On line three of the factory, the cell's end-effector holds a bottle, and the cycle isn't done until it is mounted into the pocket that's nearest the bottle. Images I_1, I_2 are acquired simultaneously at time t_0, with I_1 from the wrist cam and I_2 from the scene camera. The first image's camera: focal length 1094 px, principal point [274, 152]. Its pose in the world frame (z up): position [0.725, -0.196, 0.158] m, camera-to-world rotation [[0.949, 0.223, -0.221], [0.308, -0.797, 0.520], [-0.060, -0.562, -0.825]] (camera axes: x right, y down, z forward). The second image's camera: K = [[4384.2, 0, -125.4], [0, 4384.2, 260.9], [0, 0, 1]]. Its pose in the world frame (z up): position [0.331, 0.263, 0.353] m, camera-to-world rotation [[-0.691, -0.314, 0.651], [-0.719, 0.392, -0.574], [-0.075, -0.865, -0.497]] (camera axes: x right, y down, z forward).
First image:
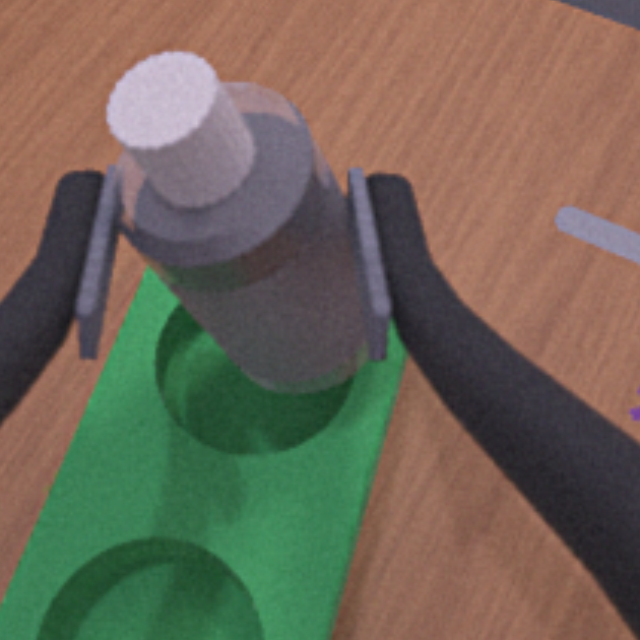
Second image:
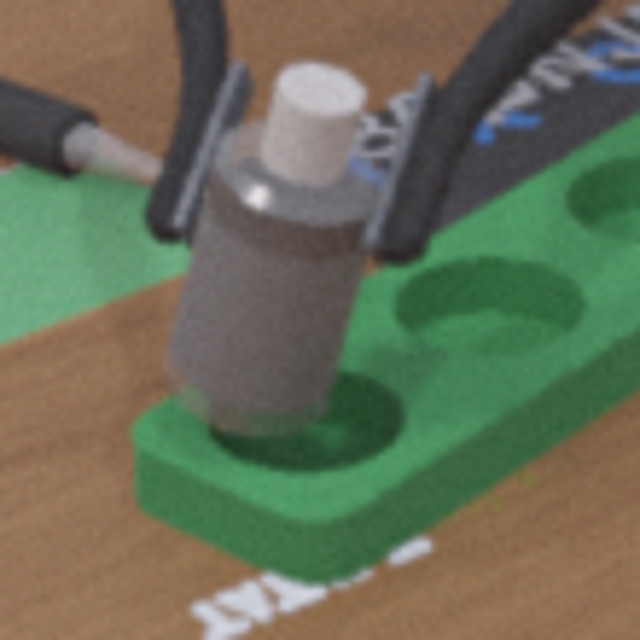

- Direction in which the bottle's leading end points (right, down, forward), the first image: [0.31, 0.53, 0.79]
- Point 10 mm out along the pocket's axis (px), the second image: [304, 360]
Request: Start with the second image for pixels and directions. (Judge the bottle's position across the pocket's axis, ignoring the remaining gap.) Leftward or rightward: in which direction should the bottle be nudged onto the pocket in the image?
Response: Rightward
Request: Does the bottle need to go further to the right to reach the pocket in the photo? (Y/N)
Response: Y
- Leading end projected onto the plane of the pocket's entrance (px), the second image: [244, 421]
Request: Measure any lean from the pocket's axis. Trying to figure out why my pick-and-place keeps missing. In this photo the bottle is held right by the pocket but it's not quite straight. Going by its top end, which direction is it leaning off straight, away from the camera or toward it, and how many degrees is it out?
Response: Toward the camera, 6°
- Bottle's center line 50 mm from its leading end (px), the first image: [175, 119]
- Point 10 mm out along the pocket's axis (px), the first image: [249, 326]
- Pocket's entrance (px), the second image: [306, 419]
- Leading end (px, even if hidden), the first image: [309, 316]
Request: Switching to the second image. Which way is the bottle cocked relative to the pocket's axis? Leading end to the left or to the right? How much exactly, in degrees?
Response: Left, 13°
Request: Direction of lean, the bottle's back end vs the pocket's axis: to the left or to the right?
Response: Right
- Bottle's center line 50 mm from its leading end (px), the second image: [315, 112]
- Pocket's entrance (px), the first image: [255, 356]
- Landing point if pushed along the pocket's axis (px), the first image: [310, 331]
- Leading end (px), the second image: [243, 393]
